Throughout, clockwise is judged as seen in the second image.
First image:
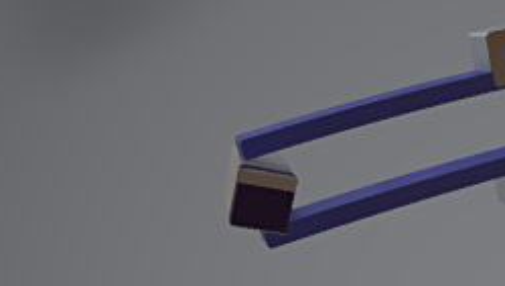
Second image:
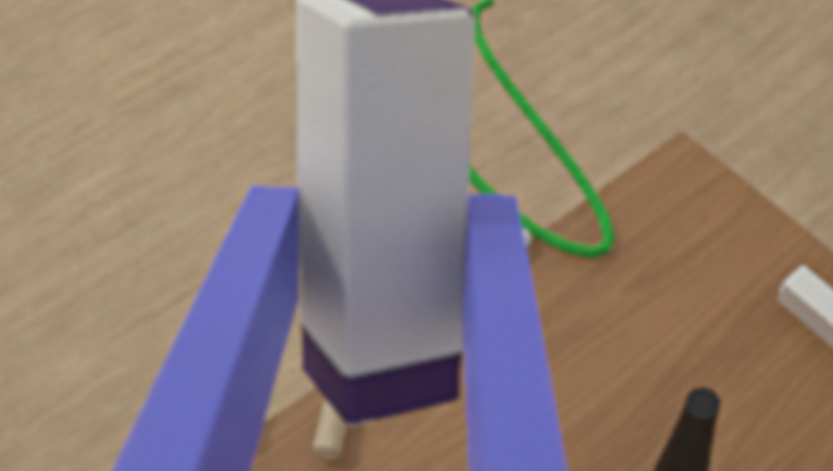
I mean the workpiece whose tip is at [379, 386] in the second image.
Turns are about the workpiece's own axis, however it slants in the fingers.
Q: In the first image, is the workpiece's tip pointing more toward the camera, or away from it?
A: toward
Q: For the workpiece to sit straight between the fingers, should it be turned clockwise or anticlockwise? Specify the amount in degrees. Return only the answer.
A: clockwise, 27°
